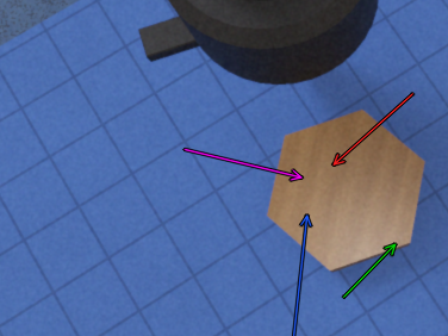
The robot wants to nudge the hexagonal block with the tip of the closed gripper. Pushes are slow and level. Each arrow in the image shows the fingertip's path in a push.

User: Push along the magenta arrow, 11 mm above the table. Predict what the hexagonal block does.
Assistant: It slides along with almost no turn.
